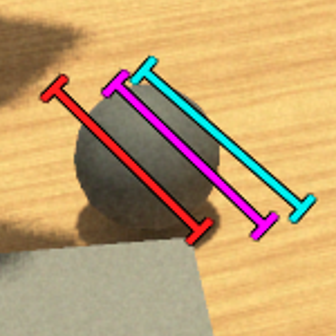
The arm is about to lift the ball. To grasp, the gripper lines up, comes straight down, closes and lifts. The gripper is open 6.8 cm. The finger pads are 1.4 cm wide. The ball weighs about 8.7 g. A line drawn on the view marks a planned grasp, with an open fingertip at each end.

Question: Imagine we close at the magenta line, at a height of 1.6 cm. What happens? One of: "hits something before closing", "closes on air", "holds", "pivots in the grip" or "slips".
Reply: holds
